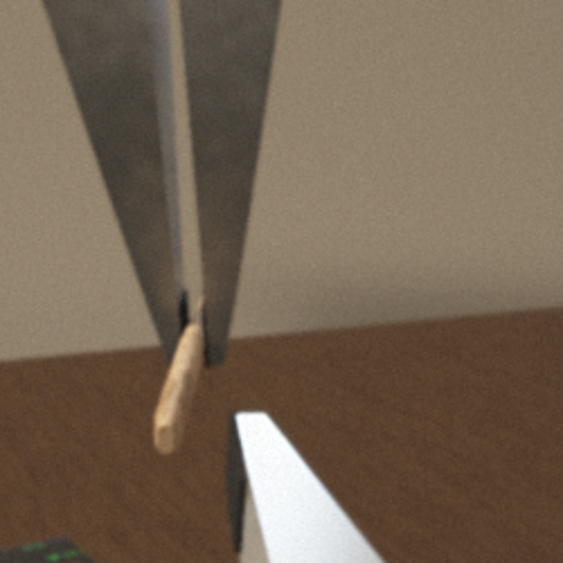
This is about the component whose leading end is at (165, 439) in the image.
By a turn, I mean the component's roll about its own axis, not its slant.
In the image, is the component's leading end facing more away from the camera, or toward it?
Toward

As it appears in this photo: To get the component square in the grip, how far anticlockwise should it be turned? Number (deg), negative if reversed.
4
